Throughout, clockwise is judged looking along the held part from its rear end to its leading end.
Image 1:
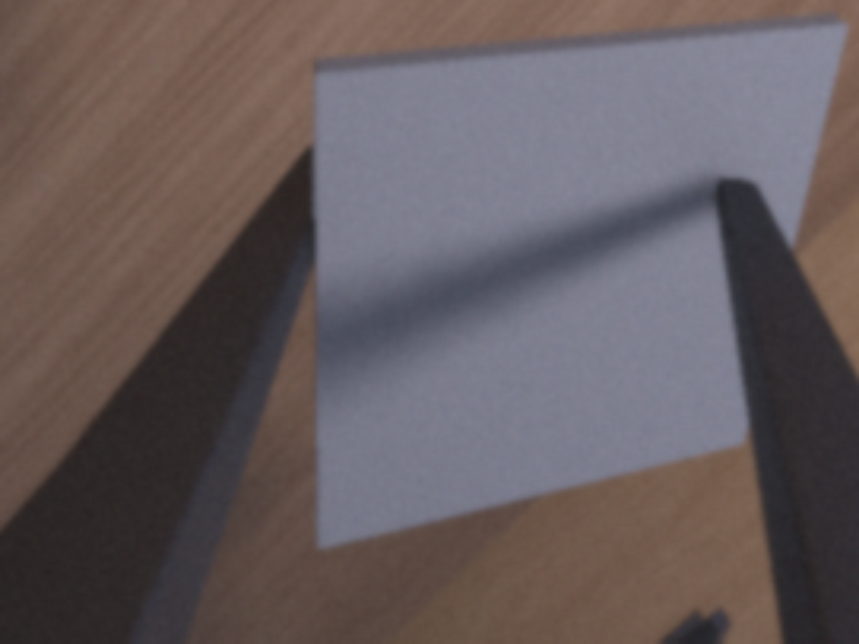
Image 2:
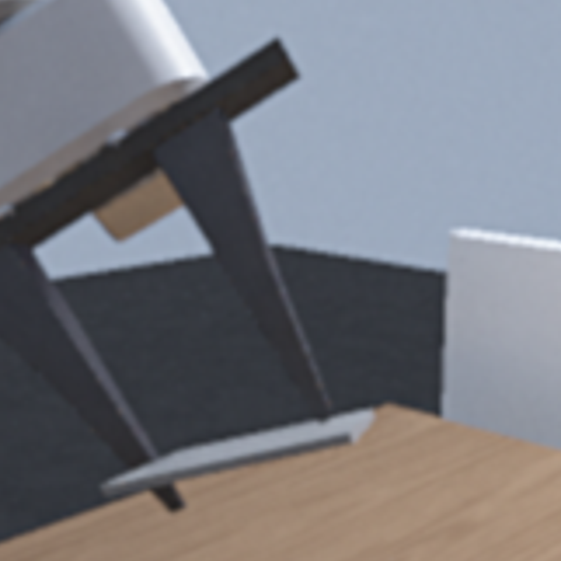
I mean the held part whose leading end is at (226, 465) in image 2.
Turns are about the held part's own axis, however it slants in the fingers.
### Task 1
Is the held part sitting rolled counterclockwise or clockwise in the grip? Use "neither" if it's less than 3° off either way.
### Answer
counterclockwise
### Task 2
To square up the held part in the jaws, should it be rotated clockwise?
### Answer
yes
